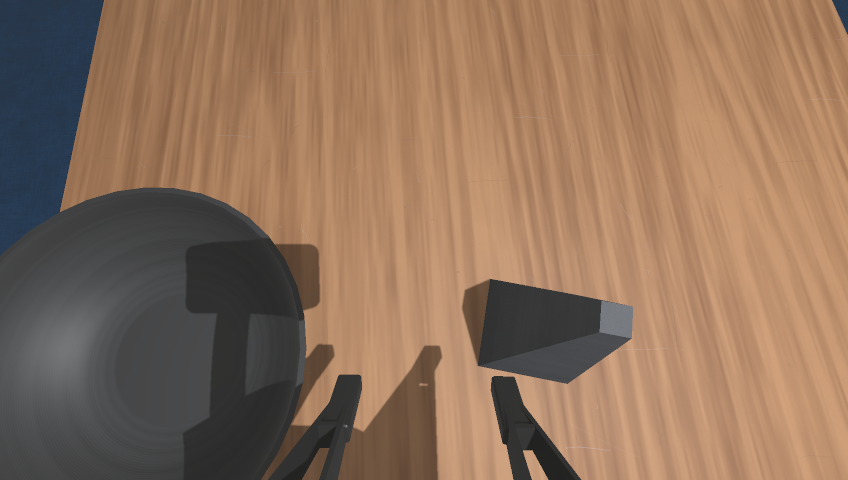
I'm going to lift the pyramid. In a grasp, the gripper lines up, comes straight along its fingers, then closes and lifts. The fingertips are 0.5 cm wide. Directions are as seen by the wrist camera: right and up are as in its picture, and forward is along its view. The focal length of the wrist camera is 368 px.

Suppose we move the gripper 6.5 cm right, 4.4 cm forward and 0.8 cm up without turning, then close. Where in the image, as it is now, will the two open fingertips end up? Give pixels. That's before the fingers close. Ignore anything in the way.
[501, 333] and [601, 334]

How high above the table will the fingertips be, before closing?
3.9 cm

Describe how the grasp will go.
It's held firmly, and lifts cleanly.

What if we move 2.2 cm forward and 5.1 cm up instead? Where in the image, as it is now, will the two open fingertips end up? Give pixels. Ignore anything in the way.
[370, 251] and [482, 252]

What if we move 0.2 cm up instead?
[362, 376] and [490, 378]

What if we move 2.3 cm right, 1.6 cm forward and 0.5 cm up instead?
[419, 356] and [536, 357]

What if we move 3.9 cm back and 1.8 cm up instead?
[339, 372] and [515, 374]

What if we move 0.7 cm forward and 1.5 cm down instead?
[365, 411] and [487, 412]

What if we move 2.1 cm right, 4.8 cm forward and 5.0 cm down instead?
[417, 441] and [514, 442]
